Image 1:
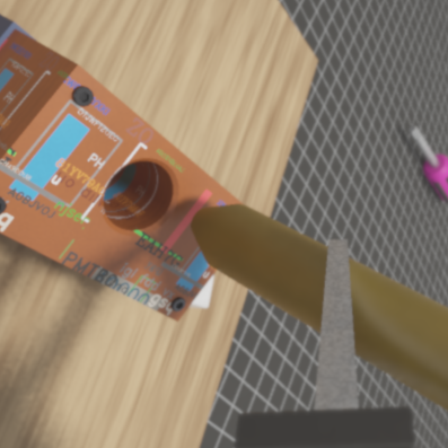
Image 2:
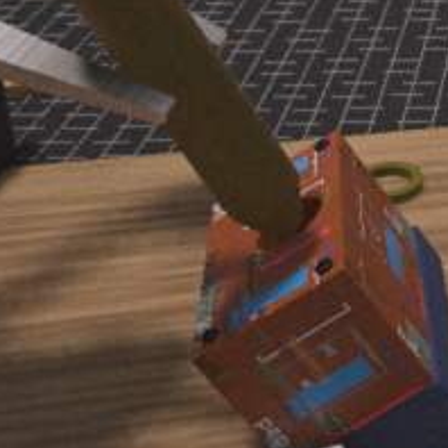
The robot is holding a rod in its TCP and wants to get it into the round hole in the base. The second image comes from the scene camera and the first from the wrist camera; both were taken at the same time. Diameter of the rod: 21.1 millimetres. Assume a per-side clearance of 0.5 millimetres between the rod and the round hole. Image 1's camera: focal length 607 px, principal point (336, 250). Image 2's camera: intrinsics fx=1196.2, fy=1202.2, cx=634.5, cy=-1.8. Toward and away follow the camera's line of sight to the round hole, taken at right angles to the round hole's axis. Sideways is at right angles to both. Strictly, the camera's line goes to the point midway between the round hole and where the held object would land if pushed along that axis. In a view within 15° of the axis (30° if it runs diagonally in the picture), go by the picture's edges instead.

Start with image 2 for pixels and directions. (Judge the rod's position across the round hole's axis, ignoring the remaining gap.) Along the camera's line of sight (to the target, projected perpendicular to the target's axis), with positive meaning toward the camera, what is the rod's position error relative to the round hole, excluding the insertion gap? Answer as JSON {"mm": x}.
{"mm": 18.7}
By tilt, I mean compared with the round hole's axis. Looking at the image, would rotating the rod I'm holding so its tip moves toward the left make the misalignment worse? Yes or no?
Yes
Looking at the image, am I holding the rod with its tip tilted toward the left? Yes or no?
Yes
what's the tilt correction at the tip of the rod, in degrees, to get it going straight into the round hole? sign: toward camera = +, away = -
+6°
